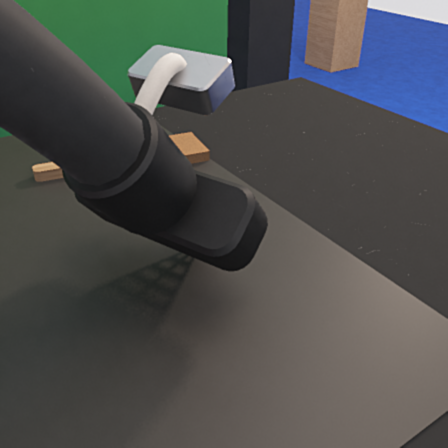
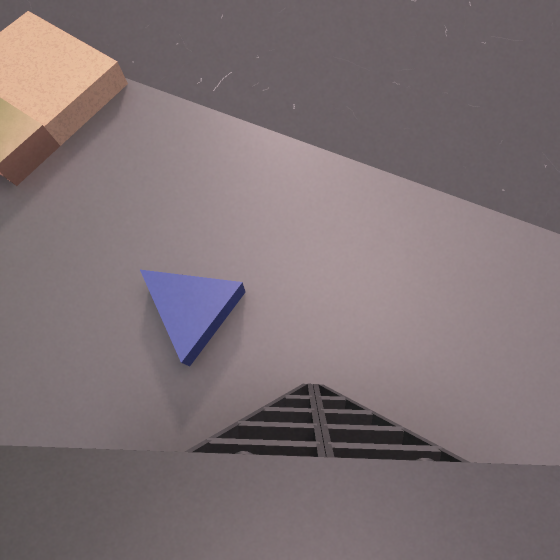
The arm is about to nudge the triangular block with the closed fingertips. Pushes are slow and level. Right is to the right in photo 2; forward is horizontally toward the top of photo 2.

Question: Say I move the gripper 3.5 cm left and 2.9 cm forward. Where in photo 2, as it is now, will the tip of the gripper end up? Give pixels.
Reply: [214, 308]

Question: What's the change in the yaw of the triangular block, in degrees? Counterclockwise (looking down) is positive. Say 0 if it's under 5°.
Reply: 8
